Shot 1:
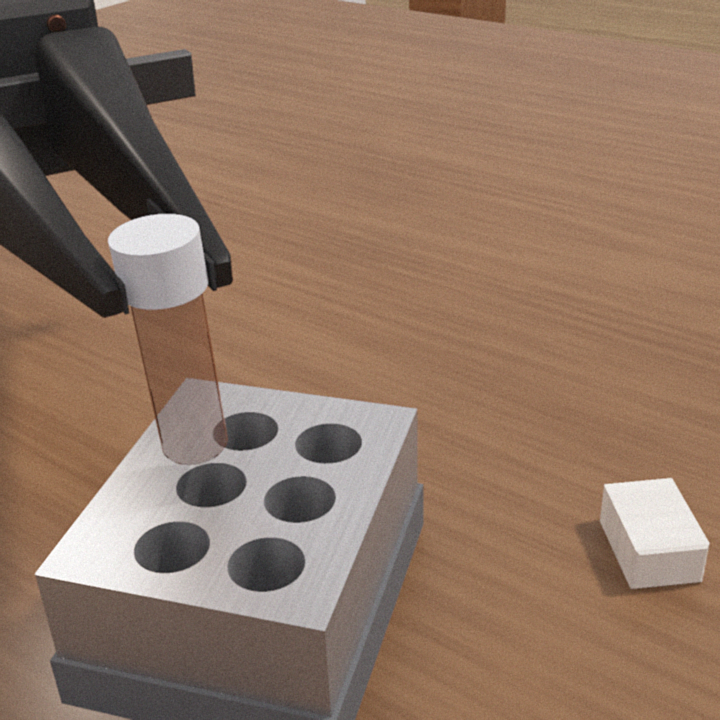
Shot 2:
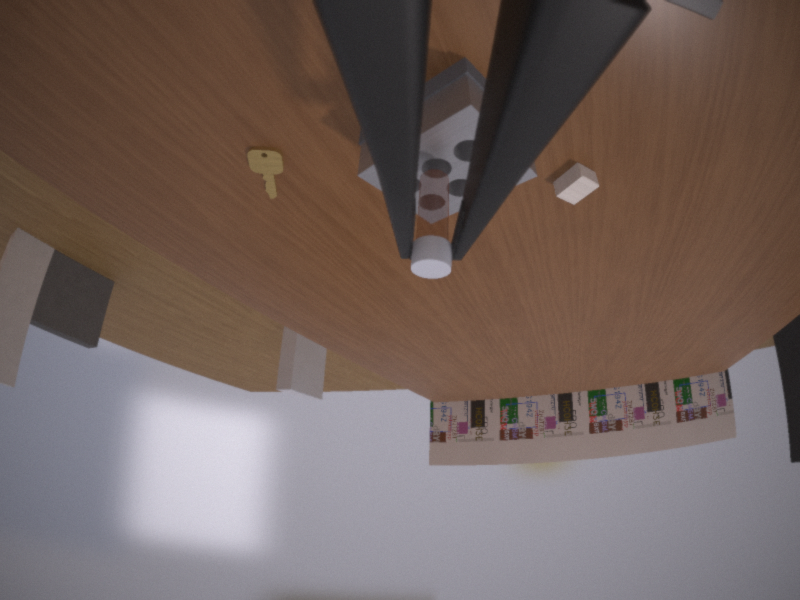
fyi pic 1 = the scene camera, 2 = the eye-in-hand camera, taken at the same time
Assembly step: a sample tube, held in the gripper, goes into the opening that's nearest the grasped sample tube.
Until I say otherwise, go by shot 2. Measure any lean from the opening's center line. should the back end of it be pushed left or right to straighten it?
right
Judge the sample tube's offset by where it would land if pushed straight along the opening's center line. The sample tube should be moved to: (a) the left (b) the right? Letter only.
b
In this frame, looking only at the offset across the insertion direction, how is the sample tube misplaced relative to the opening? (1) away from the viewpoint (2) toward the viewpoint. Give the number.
2
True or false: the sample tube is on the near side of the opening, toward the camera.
True
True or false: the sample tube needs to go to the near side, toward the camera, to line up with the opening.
False
